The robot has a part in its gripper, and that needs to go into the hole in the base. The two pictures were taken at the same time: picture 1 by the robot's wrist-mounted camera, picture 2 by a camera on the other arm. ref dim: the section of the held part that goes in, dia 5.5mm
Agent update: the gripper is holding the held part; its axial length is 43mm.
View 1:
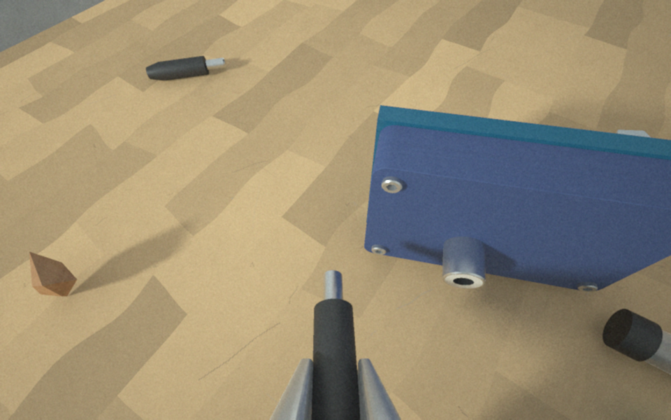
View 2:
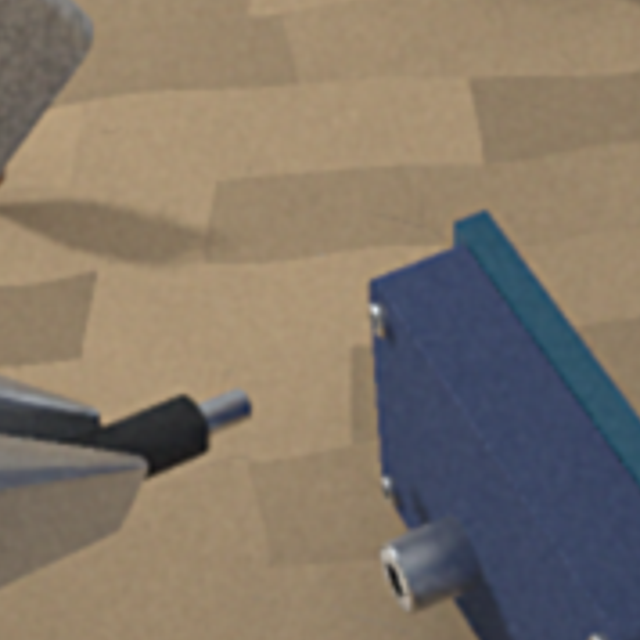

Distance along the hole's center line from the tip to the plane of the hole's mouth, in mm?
8 mm
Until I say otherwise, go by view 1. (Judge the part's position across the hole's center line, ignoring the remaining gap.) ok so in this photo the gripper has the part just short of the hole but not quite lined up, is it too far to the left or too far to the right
too far to the left
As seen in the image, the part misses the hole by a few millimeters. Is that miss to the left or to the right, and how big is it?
To the left, 37 mm
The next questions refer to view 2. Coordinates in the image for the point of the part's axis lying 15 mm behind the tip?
[171, 433]
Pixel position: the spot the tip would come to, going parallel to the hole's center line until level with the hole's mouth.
[290, 384]
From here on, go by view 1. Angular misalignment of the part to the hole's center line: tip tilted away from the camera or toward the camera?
away
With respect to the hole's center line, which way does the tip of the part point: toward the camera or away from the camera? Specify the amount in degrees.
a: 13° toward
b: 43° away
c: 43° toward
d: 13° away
d
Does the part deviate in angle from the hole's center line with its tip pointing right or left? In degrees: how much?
left, 15°
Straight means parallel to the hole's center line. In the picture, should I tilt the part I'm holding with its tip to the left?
No
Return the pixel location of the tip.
[332, 273]
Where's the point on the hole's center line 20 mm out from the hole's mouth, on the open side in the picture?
[462, 352]
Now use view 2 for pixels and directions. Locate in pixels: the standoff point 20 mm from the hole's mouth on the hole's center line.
[280, 628]
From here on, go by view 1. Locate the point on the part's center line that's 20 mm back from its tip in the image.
[334, 343]
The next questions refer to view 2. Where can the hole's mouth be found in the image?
[395, 580]
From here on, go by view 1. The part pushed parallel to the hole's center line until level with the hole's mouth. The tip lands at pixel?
[338, 248]
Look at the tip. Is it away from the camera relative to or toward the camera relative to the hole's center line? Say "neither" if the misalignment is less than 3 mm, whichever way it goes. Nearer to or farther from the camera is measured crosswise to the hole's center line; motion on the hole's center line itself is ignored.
toward
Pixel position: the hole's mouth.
[463, 281]
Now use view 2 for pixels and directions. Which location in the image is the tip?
[245, 402]
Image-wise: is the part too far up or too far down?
Too far up
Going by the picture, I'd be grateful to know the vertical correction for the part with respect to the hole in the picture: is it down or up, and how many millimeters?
Down, 34 mm
